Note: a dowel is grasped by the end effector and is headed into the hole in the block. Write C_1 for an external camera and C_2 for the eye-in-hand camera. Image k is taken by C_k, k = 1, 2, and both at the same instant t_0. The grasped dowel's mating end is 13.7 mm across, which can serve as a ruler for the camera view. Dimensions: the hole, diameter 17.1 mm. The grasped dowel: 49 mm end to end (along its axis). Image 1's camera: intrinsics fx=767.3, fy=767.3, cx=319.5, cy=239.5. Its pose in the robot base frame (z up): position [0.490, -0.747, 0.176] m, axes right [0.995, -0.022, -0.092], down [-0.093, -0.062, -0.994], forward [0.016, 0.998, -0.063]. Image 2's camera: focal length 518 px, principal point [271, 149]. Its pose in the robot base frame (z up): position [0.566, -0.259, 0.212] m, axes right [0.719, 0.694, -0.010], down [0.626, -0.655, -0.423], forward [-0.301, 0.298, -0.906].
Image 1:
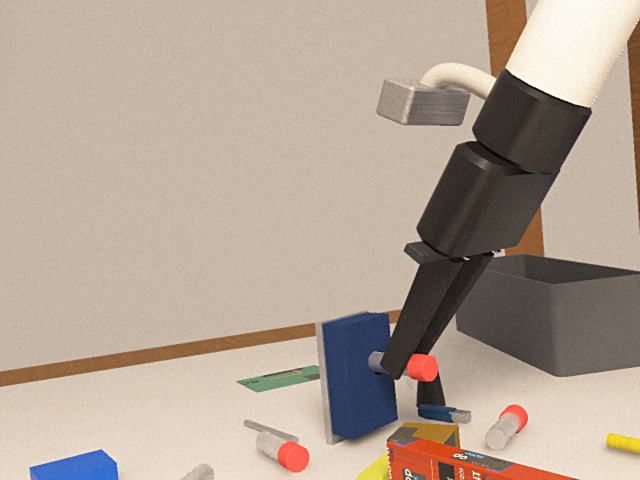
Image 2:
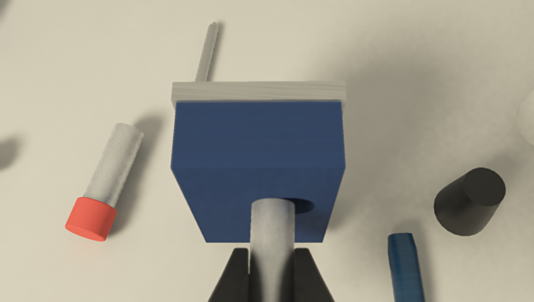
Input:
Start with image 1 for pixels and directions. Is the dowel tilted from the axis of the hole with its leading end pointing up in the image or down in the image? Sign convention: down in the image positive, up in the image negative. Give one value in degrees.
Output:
0
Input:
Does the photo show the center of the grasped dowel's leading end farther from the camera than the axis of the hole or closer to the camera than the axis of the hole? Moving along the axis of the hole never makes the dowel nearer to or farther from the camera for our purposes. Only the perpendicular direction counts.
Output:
closer
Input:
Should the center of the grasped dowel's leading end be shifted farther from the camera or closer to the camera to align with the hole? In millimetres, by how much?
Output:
5.4 mm farther
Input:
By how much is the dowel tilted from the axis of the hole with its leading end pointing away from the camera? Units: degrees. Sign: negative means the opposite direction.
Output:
1
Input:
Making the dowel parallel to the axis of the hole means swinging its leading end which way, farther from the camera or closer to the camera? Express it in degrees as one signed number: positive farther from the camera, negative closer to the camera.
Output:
-1
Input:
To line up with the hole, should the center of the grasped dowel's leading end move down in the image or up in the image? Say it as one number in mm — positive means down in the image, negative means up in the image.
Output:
0.5
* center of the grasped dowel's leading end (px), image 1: [374, 361]
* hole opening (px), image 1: [379, 362]
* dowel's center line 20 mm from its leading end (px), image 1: [396, 364]
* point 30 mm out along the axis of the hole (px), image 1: [413, 366]
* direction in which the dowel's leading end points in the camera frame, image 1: [-0.69, 0.02, 0.72]
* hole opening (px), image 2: [288, 206]
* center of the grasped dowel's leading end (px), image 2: [273, 205]
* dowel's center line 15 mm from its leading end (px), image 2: [272, 252]
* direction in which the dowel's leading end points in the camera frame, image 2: [0.03, -0.91, 0.42]
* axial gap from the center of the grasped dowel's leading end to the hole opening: 0.3 mm
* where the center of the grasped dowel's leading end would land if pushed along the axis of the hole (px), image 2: [273, 204]
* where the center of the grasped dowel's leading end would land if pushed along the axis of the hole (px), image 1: [374, 361]
